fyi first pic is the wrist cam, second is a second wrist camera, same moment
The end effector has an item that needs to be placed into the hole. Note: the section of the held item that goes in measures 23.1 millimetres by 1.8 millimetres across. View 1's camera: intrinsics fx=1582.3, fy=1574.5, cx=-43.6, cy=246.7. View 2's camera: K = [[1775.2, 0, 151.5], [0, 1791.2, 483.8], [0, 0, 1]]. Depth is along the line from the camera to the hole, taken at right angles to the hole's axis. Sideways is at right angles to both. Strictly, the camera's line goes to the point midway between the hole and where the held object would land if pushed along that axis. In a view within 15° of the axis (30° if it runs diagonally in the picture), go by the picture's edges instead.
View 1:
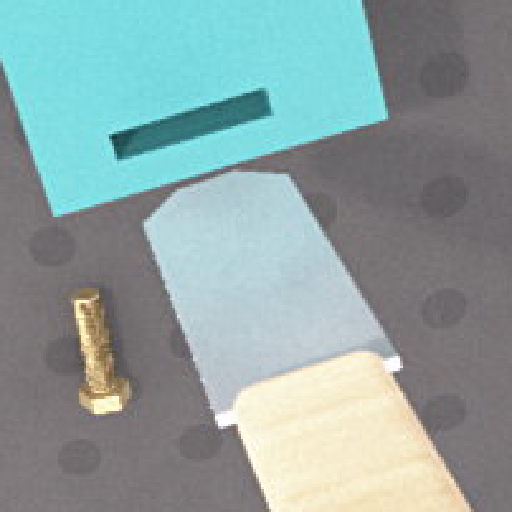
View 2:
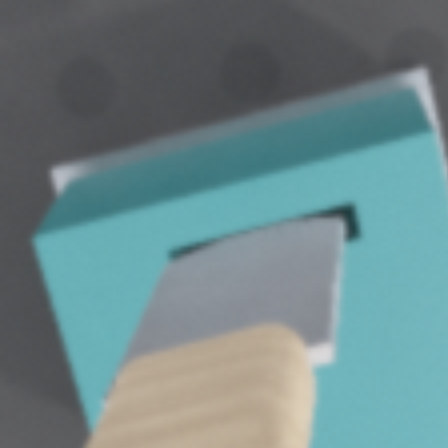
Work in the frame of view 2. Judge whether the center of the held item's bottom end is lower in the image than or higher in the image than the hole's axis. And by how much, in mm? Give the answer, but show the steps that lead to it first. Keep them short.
Leading end at (258, 233), hole at (264, 244)
Gap along the axis ≈ 13.0 mm
Pushed straight in, it lands at (259, 212)
Its miss has a component of 32.1 px up in the image
Scale that way ≈ 7.25 px/mm
Offset = 32.1 / 7.25 = 4.4 mm
Answer: Higher, 4.4 mm
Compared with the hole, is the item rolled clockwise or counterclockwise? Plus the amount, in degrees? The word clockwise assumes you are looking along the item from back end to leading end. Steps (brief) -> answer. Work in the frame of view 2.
Across its leading end, its midline runs from (223, 242) to (293, 223)
Matched to the hole, that would run from (223, 241) to (293, 224)
So it's rolled about 1° counterclockwise
Answer: Counterclockwise, 1°
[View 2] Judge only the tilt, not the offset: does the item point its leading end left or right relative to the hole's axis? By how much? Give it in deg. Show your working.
Leading end at (258, 233)
50 mm back along its center line: (227, 343)
If it were straight, that would be at (251, 338)
The difference has a component of 23.7 px left
At about 9.62 px/mm, that's 23.7 / 9.62 = 2.5 mm
Its back end leans asin(2.5 / 50) = 3° that way, so its leading end points right
Answer: Right, 3°
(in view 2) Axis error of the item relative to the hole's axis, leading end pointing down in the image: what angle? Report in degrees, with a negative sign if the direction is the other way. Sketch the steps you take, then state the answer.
Leading end at (258, 233)
50 mm back along its center line: (227, 343)
If it were straight, that would be at (251, 338)
The difference has a component of 6.5 px down in the image
At about 9.37 px/mm, that's 6.5 / 9.37 = 0.7 mm
Its back end leans asin(0.7 / 50) = 1° that way, so its leading end points up in the image
Answer: -1
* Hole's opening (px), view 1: (190, 124)
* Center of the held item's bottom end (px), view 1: (206, 182)
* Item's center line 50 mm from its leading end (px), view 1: (283, 340)
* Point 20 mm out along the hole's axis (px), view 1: (209, 176)
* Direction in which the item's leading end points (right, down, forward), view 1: [-0.06, -0.45, 0.89]
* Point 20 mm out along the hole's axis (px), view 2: (262, 279)
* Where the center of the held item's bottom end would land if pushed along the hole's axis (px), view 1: (194, 149)
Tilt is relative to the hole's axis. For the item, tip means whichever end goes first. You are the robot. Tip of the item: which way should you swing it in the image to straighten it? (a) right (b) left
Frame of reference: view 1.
a
